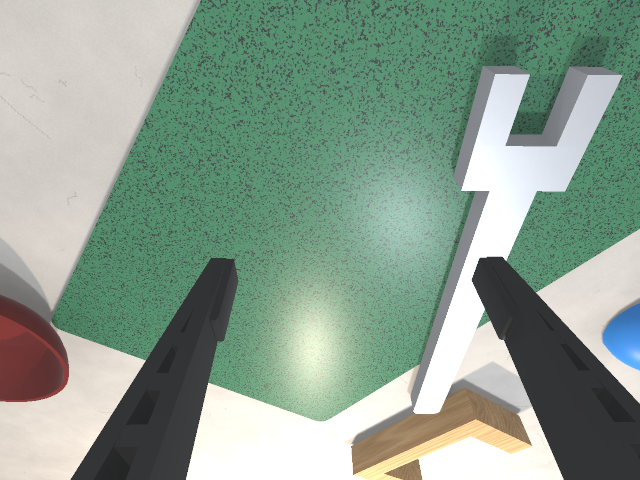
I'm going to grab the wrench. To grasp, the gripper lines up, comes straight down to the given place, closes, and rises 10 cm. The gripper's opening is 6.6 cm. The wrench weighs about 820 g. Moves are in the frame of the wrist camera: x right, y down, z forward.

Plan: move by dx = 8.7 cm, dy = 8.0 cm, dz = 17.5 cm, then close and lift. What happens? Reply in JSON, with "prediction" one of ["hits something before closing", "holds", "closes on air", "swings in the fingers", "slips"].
{"prediction": "swings in the fingers"}
